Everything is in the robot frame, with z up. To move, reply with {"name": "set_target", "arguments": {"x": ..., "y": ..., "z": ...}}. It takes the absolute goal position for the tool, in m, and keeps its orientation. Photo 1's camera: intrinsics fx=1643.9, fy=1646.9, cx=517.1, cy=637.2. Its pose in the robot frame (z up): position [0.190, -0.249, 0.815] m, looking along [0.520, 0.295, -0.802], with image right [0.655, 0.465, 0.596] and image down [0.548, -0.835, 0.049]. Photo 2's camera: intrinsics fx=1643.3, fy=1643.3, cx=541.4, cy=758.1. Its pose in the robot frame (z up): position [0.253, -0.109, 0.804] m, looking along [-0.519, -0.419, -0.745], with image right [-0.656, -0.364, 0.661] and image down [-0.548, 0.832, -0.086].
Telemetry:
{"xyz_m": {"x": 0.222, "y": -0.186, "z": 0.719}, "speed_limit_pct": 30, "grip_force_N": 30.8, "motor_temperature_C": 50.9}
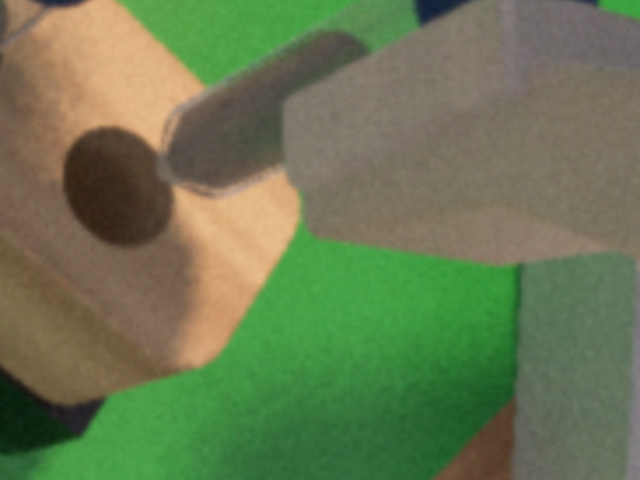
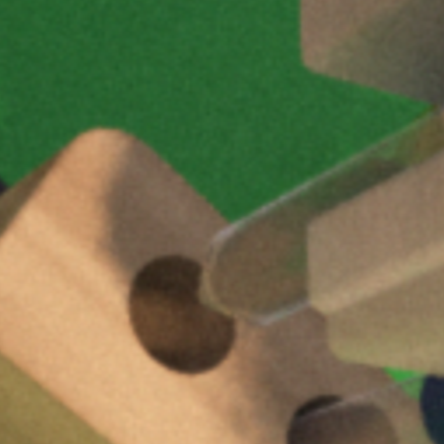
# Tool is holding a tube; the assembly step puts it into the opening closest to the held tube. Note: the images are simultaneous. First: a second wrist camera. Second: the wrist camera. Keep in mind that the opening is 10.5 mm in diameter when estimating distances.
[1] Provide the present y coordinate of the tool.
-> -0.186

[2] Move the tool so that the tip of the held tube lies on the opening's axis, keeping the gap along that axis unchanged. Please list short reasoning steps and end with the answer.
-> Now at {"x": 0.222, "y": -0.186, "z": 0.719}
Move by {"x": -0.001, "y": -0.001, "z": 0.000}
x: 0.222 - 0.001 = 0.221
y: -0.186 - 0.001 = -0.187
z: 0.719 + 0.000 = 0.719
Answer: {"name": "set_target", "arguments": {"x": 0.221, "y": -0.187, "z": 0.719}}
